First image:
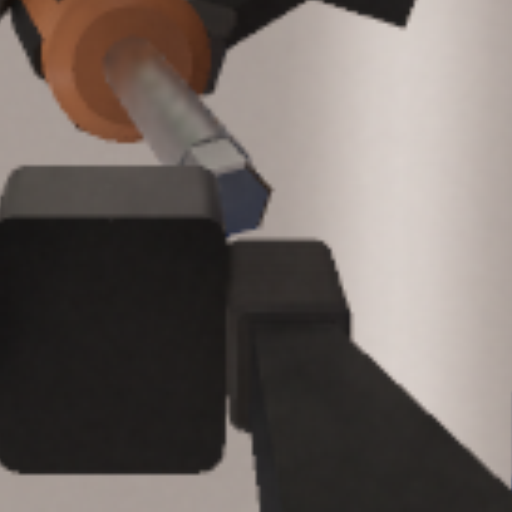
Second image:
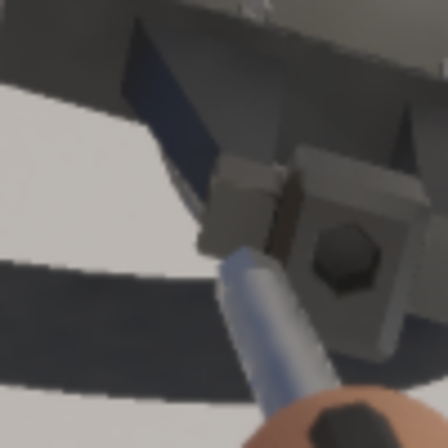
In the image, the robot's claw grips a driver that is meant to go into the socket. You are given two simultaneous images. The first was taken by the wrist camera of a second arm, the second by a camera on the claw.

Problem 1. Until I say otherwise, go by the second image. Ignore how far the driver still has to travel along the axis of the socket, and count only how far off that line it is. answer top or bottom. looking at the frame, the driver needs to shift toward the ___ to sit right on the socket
bottom

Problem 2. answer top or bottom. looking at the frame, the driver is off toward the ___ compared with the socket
top

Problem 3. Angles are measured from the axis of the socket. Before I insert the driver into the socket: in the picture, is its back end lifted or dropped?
Dropped

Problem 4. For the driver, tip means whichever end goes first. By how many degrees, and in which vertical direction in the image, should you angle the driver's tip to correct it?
2° down

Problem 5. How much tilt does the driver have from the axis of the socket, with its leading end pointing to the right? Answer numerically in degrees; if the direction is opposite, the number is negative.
-8

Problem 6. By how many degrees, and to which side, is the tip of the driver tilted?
8° to the left

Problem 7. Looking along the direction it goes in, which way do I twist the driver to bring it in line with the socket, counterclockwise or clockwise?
Twist it 17° clockwise.

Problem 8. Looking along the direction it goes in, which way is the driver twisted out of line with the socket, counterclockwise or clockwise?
It's twisted 17° counterclockwise out of line.
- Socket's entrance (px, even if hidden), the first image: [113, 261]
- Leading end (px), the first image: [234, 201]
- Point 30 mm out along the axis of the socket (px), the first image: [120, 172]
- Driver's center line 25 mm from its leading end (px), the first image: [189, 141]
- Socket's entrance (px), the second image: [345, 261]
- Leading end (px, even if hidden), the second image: [248, 279]
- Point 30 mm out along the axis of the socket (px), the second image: [347, 324]
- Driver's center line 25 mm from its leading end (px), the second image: [278, 348]
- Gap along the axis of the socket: 21 mm
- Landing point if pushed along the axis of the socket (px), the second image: [253, 239]
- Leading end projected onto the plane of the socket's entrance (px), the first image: [244, 265]

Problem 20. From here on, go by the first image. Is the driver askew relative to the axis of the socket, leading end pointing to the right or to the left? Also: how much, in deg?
Right, 9°

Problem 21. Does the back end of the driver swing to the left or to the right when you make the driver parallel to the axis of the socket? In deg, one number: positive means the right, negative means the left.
9
